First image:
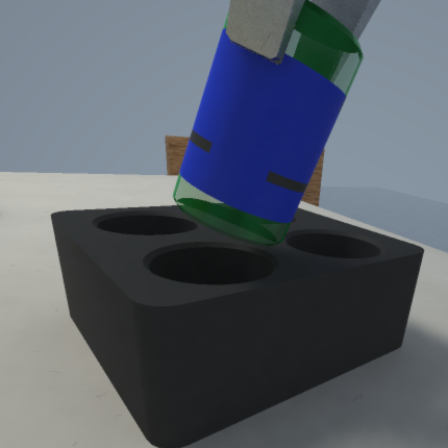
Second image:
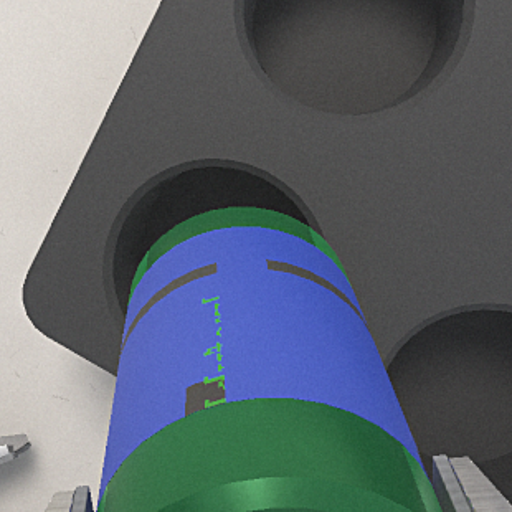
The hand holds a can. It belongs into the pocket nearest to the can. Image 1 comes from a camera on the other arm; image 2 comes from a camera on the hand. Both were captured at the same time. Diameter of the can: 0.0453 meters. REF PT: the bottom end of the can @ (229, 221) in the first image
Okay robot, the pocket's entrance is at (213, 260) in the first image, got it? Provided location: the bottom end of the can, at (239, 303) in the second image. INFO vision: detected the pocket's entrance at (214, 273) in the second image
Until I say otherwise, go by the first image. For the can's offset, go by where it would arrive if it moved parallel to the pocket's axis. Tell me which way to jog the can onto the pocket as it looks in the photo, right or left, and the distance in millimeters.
Left, 6 millimeters
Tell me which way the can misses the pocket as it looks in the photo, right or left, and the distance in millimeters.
Right, 6 millimeters
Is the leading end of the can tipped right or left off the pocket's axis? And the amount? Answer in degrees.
Left, 19°
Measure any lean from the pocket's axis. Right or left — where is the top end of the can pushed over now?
It is pushed over to the right.
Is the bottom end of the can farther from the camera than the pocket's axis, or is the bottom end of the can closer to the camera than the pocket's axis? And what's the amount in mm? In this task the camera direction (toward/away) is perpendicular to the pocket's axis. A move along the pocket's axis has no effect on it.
Farther, 4 mm
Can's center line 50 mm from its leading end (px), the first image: (278, 88)
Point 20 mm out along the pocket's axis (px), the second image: (202, 295)
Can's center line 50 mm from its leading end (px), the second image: (261, 497)
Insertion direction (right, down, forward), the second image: [0.14, 0.00, 0.99]
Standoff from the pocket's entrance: 15 mm
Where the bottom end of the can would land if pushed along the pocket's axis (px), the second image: (244, 286)
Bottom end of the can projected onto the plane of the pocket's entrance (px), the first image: (228, 257)
